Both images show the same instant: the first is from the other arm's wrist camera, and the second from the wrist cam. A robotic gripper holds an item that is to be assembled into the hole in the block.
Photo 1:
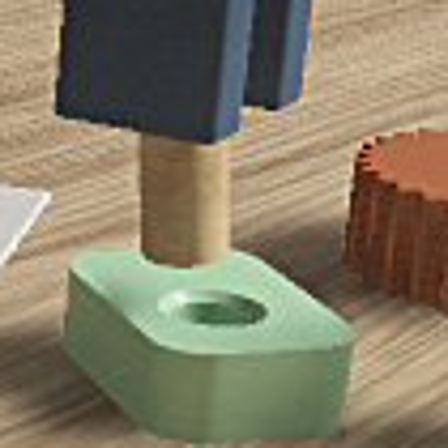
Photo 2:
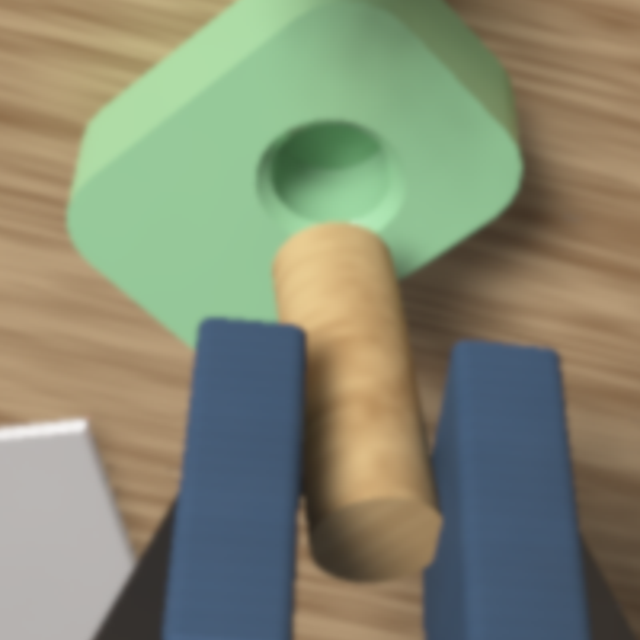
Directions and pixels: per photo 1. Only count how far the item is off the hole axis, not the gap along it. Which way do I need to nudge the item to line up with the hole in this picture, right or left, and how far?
Right, 4.6 mm
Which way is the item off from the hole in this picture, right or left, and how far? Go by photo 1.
Left, 4.6 mm
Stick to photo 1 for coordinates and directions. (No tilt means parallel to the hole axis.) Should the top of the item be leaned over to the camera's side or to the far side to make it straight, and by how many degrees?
To the far side, 6 degrees.
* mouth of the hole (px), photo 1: (213, 307)
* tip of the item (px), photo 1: (185, 250)
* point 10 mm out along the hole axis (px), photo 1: (221, 238)
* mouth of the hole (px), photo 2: (330, 183)
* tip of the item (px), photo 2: (332, 268)
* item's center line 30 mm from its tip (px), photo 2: (371, 503)
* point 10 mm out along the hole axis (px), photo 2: (328, 245)
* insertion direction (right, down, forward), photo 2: [0.02, -0.69, 0.72]
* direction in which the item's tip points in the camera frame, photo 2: [-0.11, -0.75, 0.66]
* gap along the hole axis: 7.5 mm
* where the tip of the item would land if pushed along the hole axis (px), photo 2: (333, 222)
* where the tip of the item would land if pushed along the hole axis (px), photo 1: (179, 302)
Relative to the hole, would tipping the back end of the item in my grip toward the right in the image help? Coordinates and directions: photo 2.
No
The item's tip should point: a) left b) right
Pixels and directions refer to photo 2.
b
